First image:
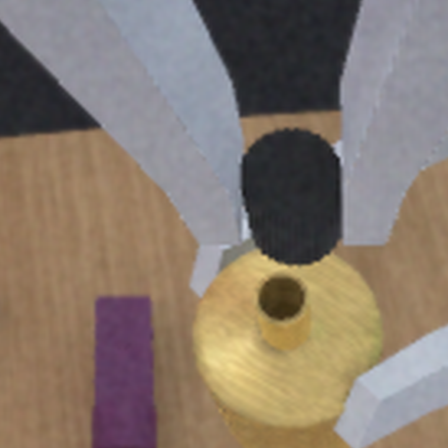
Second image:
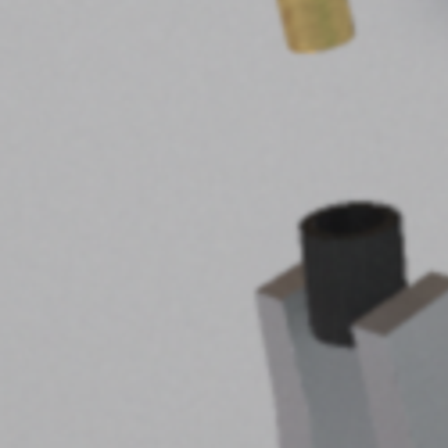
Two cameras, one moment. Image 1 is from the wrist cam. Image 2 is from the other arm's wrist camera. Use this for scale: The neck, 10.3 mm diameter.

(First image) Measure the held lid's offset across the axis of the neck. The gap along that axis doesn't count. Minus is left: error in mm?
4.4 mm

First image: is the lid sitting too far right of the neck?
yes

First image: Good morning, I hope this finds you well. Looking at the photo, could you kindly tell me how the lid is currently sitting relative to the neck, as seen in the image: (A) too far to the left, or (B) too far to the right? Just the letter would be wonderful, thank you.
B

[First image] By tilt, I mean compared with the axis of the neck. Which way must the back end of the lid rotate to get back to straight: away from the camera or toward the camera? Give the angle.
Toward the camera, 7°

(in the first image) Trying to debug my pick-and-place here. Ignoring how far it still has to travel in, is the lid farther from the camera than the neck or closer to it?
Farther
